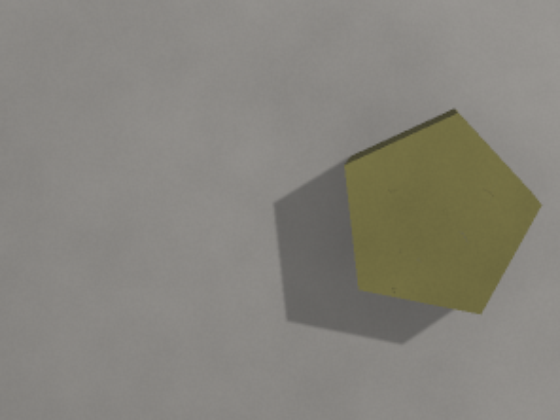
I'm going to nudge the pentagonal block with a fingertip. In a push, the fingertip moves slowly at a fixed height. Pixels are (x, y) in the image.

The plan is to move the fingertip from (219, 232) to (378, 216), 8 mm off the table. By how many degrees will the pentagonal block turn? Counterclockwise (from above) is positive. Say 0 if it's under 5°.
0
